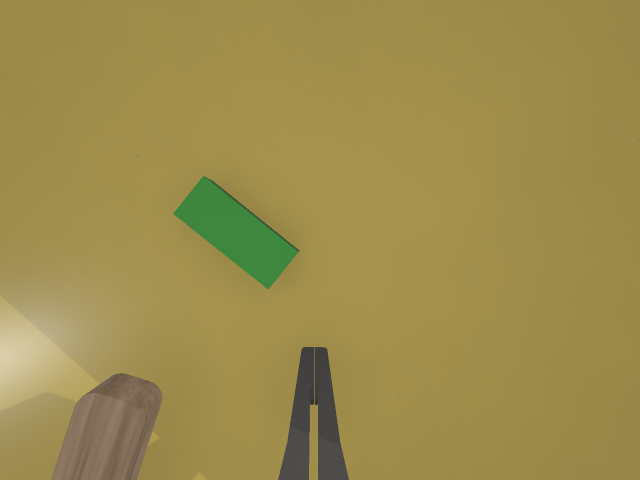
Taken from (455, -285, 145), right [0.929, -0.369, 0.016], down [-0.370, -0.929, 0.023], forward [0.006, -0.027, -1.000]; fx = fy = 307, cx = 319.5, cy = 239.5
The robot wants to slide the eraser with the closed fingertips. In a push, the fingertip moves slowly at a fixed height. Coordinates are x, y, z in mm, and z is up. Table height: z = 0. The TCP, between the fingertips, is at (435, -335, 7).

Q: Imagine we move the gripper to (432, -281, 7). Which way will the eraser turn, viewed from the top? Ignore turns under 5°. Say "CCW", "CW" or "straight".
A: CCW
